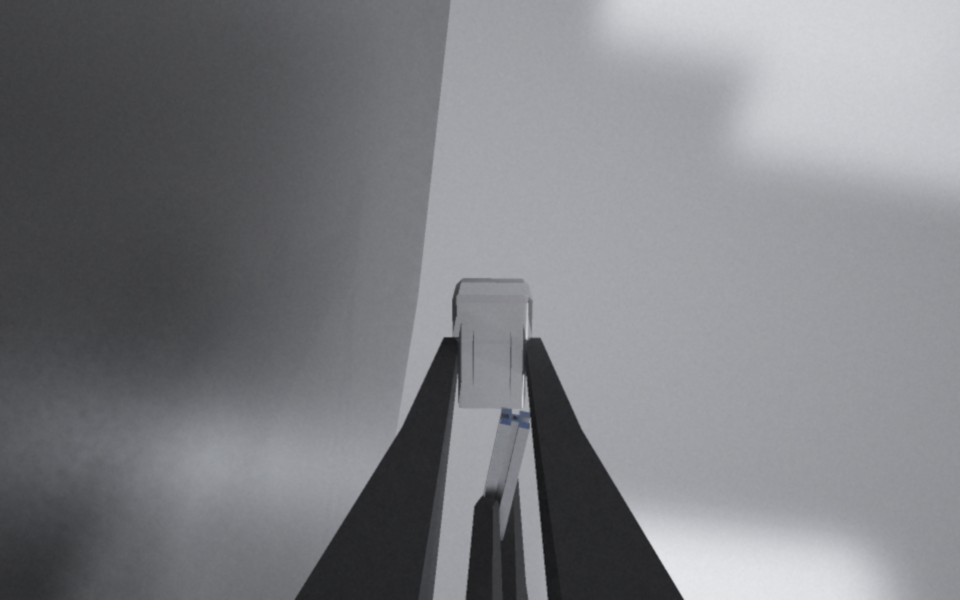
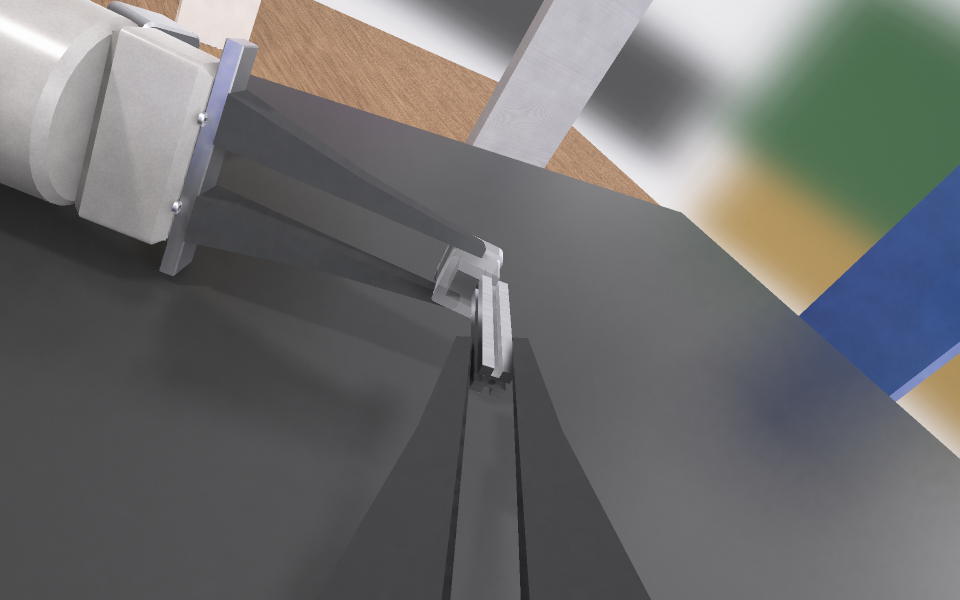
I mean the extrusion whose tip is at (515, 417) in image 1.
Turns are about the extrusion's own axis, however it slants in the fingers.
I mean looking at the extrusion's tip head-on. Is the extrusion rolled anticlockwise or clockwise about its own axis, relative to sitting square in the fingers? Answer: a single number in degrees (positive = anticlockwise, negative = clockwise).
+22

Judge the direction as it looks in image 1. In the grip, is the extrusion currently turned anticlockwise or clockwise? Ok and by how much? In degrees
Anticlockwise, 22 degrees

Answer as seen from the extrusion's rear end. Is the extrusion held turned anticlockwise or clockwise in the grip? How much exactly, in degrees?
Clockwise, 22 degrees
